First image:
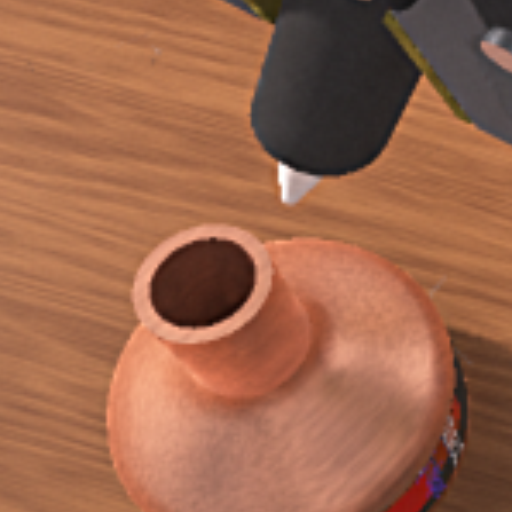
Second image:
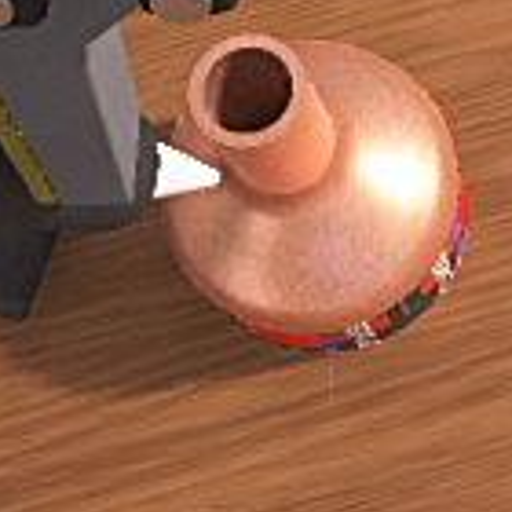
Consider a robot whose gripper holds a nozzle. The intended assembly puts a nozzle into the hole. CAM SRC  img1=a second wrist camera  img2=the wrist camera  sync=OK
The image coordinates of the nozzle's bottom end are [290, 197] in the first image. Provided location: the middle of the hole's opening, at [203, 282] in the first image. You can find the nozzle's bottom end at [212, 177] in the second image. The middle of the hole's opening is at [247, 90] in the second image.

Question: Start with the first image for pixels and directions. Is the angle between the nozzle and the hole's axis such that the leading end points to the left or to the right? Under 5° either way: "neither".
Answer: left
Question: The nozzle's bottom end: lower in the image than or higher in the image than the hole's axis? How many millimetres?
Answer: 11.7 mm higher
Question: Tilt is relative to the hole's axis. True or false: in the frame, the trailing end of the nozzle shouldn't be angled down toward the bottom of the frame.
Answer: False
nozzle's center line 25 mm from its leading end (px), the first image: [323, 115]
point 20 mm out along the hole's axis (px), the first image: [155, 221]
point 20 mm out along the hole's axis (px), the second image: [212, 35]
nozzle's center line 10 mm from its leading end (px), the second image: [171, 172]
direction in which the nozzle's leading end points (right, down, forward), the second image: [0.42, 0.01, 0.91]
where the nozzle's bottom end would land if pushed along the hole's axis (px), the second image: [221, 188]
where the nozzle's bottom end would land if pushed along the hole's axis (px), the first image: [298, 213]
